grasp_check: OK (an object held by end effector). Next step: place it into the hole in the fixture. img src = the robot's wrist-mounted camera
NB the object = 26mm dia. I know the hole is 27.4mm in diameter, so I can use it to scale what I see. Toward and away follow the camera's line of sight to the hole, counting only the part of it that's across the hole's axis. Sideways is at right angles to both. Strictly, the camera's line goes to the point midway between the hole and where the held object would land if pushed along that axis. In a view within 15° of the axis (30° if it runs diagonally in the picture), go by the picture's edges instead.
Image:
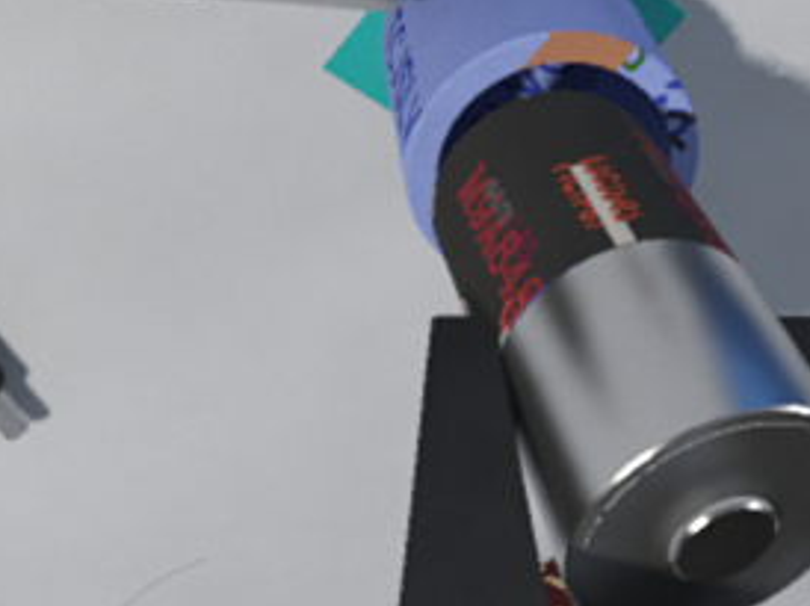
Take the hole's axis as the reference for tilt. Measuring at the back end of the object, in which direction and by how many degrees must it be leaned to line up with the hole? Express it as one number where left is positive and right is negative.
+6°
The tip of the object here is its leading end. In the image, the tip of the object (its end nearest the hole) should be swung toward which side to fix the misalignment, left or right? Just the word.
right
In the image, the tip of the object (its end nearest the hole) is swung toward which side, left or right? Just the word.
left
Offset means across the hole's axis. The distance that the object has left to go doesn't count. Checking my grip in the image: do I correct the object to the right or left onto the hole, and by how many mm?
Right, 2 mm
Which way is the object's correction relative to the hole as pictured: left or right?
Right
